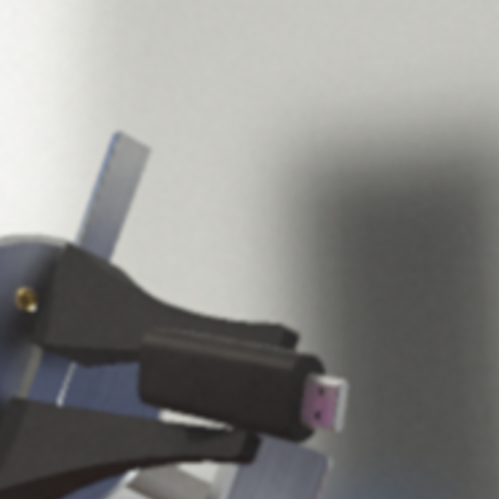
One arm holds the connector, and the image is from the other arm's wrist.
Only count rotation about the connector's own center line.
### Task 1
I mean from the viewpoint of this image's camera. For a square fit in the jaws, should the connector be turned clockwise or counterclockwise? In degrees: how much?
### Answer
20° clockwise
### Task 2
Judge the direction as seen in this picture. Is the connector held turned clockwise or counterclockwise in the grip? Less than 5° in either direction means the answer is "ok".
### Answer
Counterclockwise
